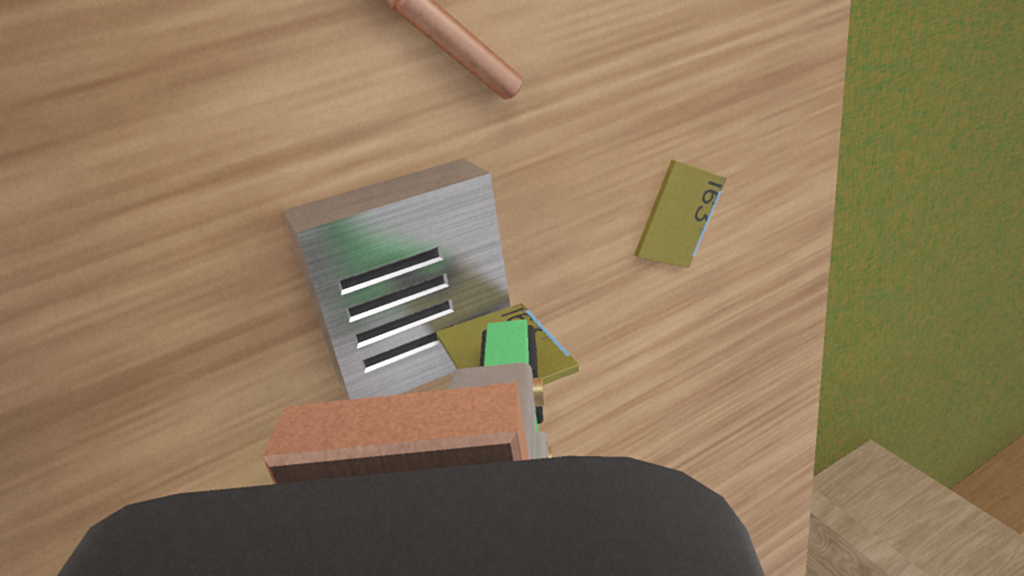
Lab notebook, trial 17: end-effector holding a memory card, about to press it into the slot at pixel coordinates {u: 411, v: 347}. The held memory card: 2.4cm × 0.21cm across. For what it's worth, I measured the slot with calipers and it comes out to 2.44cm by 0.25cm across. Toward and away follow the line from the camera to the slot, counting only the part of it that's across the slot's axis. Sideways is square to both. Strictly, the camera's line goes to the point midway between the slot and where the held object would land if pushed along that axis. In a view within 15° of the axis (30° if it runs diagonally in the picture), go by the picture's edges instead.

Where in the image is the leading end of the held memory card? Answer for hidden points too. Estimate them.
(480, 320)
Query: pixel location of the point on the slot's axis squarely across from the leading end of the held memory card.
(413, 349)
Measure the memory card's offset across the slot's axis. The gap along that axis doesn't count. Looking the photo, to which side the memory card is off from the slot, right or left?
Right
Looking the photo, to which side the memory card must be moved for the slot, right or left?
Left
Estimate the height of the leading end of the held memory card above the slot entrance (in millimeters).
1.1 mm
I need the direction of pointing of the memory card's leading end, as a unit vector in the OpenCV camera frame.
[-0.39, -0.42, 0.82]
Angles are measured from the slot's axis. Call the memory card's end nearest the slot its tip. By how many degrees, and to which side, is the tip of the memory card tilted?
4.4° to the right
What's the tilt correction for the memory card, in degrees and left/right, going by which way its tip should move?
4.4° left
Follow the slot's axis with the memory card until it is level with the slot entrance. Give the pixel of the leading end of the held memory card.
(478, 318)
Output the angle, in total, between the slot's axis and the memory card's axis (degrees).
4.7 deg
